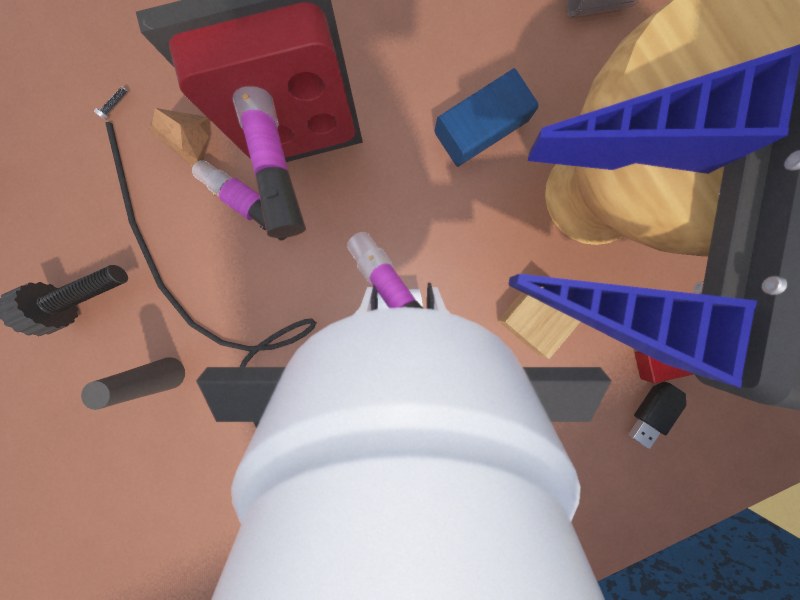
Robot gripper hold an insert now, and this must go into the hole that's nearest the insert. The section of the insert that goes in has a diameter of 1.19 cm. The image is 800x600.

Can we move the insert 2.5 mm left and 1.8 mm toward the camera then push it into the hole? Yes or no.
No. Tilt the insert's rear end 17° left and 22° away from the camera, pivoting on its tip. Then make that move, and push it straight in.

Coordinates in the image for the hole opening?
[322, 124]

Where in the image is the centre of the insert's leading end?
[358, 240]

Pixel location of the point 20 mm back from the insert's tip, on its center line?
[380, 272]

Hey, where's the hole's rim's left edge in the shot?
[307, 127]

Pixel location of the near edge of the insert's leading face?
[355, 234]

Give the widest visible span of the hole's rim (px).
29

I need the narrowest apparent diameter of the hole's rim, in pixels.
19

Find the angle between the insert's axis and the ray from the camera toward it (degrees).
56

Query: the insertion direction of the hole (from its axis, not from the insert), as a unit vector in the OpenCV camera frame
[-0.25, -0.97, 0.01]

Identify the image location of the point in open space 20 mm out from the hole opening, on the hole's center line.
[333, 165]

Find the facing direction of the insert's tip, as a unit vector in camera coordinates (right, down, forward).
[-0.54, -0.77, 0.34]

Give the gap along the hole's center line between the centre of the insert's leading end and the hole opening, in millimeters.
56.2

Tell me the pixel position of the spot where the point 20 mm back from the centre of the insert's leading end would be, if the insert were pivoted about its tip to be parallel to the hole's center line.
[368, 282]

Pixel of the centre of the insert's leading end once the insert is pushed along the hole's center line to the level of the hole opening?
[328, 125]

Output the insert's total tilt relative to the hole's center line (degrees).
28
